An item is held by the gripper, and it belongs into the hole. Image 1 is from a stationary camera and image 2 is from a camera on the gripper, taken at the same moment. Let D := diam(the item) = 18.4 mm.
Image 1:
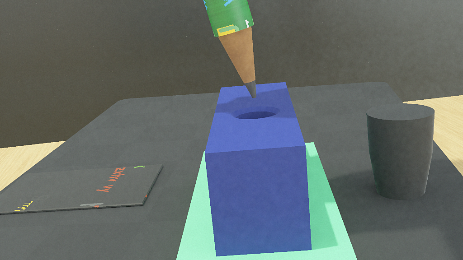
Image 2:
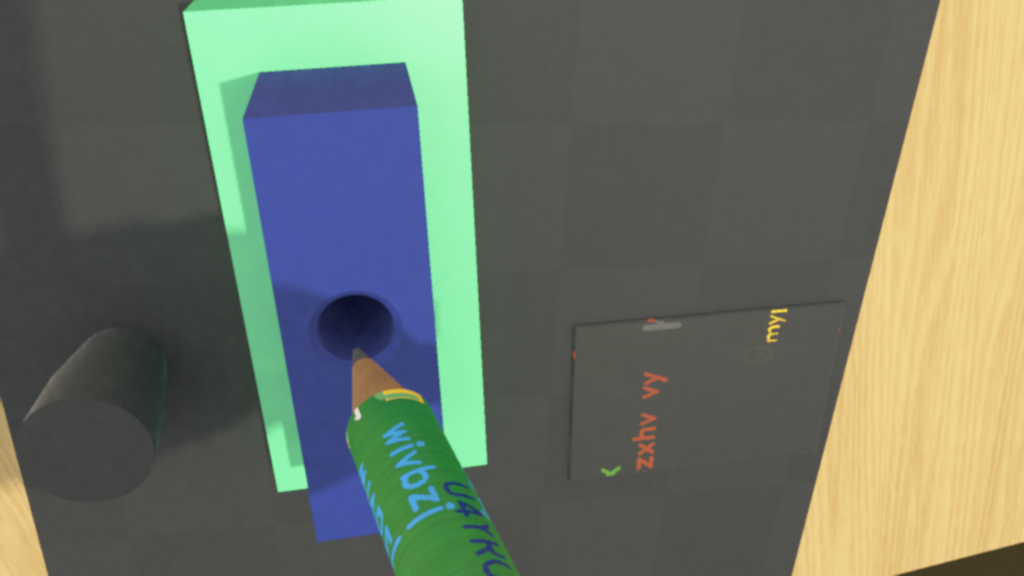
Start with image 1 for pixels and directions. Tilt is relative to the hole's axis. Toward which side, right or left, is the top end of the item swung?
left
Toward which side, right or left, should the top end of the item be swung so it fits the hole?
right
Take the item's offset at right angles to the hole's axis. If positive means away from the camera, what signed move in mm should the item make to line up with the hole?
-1.3 mm
